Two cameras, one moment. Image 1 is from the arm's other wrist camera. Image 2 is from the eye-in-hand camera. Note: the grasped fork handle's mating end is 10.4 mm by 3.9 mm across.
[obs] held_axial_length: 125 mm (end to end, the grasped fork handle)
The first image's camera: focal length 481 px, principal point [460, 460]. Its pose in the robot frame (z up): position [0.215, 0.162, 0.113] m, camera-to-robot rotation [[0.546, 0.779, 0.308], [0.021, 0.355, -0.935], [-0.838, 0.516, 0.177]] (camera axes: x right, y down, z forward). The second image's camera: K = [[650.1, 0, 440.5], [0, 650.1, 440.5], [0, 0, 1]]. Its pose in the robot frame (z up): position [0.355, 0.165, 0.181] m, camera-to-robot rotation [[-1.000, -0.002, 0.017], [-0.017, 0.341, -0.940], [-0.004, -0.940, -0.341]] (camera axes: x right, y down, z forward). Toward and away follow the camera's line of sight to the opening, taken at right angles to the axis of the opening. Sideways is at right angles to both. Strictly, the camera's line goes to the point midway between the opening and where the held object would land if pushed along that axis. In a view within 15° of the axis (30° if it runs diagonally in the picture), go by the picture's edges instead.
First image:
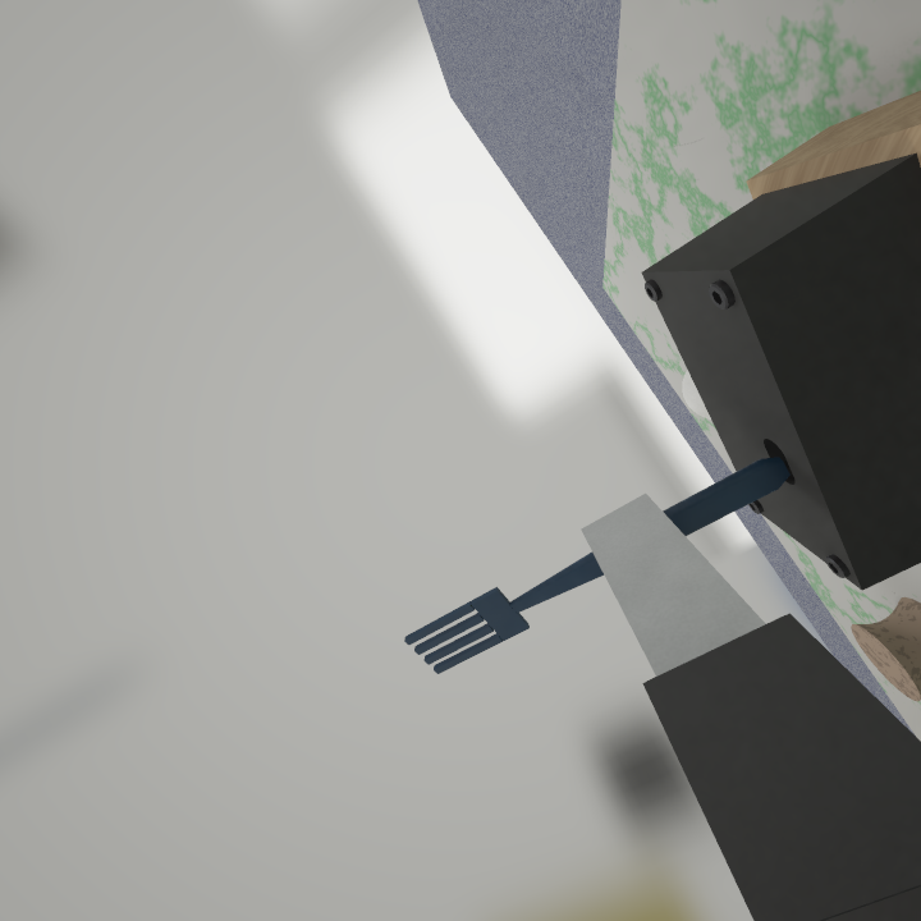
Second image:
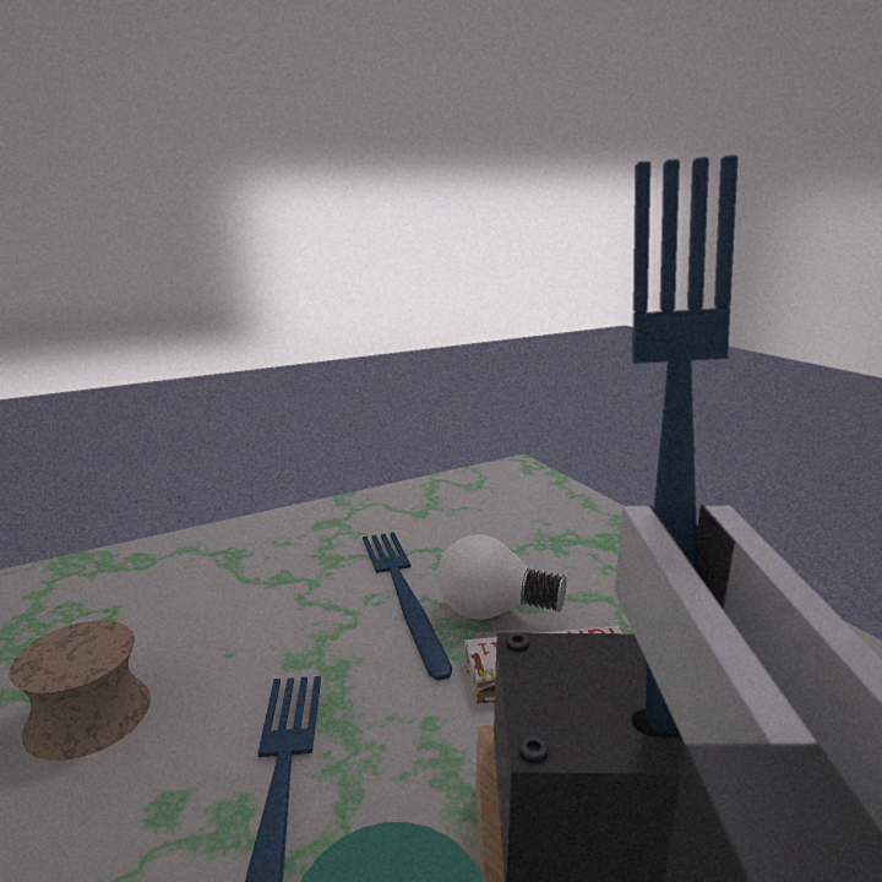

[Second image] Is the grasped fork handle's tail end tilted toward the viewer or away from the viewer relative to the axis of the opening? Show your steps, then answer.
If it were straight, the grasped fork handle would be seen about 49° from end-on
It's seen about 53° from end-on
Its tail end leans 53 - 49 = 4° away from the viewer, so its leading end points toward the viewer
Answer: away

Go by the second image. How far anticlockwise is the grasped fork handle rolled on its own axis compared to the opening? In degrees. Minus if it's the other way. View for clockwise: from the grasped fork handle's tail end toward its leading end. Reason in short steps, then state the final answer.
Across its leading end, its midline runs from [654, 730] to [680, 730]
Matched to the opening, that would run from [654, 730] to [680, 729]
So it's rolled about 1° clockwise
Answer: -1

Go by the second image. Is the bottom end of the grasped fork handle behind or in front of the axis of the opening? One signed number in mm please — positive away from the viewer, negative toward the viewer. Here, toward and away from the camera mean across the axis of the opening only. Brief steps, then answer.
The second image: leading end at [667, 730], opening at [663, 723]
The first image: leading end at [784, 466], opening at [779, 461]
Let g be the gap along the axis, d the offset away from the second image's camera, and s the offset to the right in the second image
s ≈ 1.0 mm
In the second image it looks -1.4 mm out along the axis: 0.75 g + 0.66 d = -1.4
In the first image it looks 1.6 mm across the axis (down is positive): -0.85 d - 0.52 s = 1.6
Solving: g = 0.3 mm, d = -2.5 mm
Answer: -2.5

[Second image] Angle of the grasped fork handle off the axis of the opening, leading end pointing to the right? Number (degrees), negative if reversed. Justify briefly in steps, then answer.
Leading end at [667, 730]
50 mm back along its center line: [673, 532]
If it were straight, that would be at [695, 542]
The difference has a component of 22.4 px to the left
At about 5.05 px/mm, that's 22.4 / 5.05 = 4.4 mm
Its tail end leans asin(4.4 / 50) = 5° that way, so its leading end points to the right
Answer: 5

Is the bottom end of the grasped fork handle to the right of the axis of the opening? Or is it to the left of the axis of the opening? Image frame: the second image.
right

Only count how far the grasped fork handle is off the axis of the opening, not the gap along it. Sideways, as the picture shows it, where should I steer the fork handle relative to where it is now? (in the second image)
Further left
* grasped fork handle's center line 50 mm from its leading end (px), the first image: [617, 553]
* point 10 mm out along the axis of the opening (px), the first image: [744, 480]
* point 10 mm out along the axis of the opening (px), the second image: [668, 689]
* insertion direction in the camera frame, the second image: [0.00, 0.94, 0.34]
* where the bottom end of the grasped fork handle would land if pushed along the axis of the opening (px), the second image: [667, 731]
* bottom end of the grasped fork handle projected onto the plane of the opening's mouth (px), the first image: [785, 465]
